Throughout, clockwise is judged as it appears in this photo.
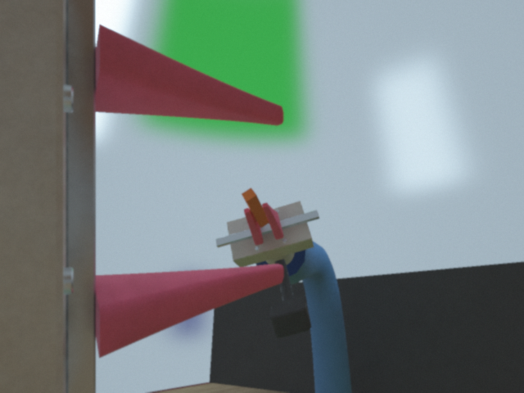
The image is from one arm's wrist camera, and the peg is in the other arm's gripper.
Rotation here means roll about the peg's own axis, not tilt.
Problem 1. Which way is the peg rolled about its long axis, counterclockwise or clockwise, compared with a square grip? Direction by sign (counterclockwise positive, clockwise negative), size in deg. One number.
20
